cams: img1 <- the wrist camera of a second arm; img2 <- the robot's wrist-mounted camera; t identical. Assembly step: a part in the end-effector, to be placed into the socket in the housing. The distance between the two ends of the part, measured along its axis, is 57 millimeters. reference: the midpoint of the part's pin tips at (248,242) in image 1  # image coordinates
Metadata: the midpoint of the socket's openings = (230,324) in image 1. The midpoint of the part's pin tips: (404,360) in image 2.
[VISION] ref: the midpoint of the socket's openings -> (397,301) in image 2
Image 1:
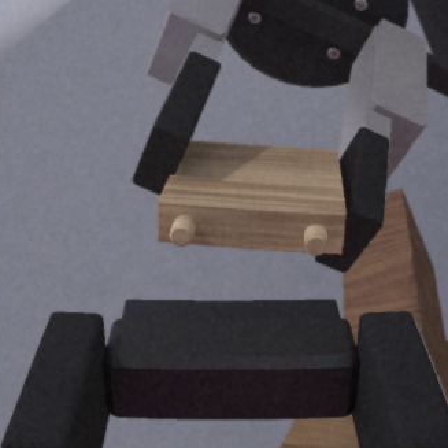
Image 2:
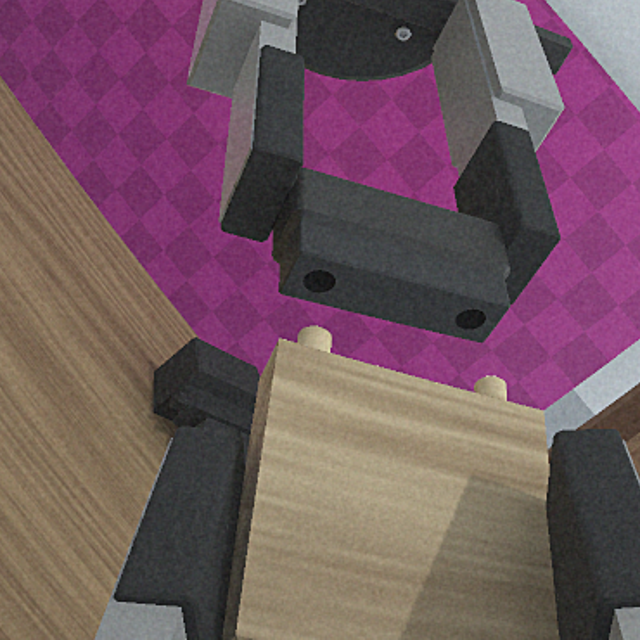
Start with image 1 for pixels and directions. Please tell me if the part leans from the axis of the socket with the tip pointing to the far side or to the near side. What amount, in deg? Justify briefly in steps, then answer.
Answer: Tip at (248,242)
50 mm back along its center line: (259,169)
If it were straight, that would be at (243,164)
The difference has a component of 5.0 px to the far side
At about 3.17 px/mm, that's 5.0 / 3.17 = 1.6 mm
Its rear end leans asin(1.6 / 50) = 2° that way, so its tip points to the near side
=> near side, 2 degrees
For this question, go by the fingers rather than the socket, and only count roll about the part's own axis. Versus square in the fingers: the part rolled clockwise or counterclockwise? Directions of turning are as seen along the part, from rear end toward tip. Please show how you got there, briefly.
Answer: Across its tip, its midline runs from (169,236) to (327,247)
Square in the fingers, that would run from (175,209) to (319,272)
So it's rolled about 22° clockwise
=> clockwise
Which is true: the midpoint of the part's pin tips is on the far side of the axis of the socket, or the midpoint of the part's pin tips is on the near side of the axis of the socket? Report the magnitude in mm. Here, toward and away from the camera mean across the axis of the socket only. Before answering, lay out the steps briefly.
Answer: Image 1: tip at (248,242), socket at (230,324)
Image 2: tip at (404,360), socket at (397,301)
Let g be the gap along the axis, d the offset away from image 1's camera, and s the offset to the right in image 1
s ≈ 4.3 mm
In image 1 it looks 19.0 mm out along the axis: 0.55 g - 0.84 d + 0.02 s = 19.0
In image 2 it looks 10.0 mm out along the axis: 0.73 g + 0.59 d - 0.34 s = 10.0
Solving: g = 22.2 mm, d = -8.0 mm
=> near side, 8.0 mm
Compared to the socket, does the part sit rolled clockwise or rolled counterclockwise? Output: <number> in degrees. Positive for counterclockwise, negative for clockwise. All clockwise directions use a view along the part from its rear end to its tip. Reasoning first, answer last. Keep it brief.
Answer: Across its tip, its midline runs from (169,236) to (327,247)
Matched to the socket, that would run from (169,238) to (327,244)
So it's rolled about 2° counterclockwise
=> +2
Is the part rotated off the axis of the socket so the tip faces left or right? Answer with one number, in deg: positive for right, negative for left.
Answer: -6
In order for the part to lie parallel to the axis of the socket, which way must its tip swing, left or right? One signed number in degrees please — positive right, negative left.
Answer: +6
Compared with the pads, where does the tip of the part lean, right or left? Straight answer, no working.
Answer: left
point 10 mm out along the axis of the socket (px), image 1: (230,299)
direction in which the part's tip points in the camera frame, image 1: [-0.12, 0.26, -0.96]
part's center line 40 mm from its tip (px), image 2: (397,574)
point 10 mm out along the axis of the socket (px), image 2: (401,341)
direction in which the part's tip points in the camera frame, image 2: [0.04, -0.62, 0.78]
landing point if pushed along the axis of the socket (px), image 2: (395,267)
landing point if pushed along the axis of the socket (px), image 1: (250,290)
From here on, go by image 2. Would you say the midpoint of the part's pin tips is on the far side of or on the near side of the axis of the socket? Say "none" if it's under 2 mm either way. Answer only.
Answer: near side
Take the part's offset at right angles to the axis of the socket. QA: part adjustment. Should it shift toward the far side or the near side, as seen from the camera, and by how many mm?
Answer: Far side, 9.2 mm
